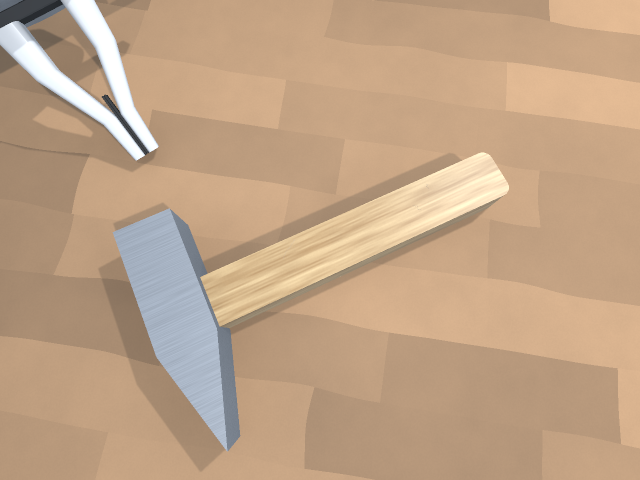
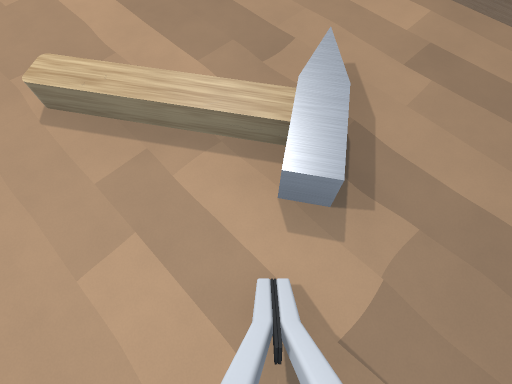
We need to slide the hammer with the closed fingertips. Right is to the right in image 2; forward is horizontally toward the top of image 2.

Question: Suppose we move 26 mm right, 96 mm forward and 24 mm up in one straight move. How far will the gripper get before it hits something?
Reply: About 46 mm

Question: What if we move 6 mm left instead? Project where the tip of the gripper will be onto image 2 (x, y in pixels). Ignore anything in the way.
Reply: (259, 286)
